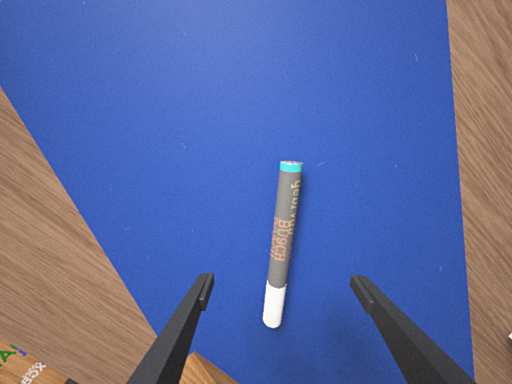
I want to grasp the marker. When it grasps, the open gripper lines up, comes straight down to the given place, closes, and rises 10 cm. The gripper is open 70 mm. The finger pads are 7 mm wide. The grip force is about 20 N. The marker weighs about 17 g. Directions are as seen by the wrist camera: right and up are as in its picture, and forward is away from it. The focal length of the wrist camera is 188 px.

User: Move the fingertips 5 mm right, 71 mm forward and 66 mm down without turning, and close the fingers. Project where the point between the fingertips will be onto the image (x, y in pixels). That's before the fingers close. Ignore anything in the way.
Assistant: [276, 315]

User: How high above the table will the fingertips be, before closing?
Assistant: 7 mm

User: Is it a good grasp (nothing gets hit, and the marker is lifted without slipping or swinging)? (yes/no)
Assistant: yes

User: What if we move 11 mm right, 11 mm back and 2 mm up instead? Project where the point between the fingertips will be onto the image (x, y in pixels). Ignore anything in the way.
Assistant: [307, 285]

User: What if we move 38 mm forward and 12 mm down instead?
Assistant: [274, 271]
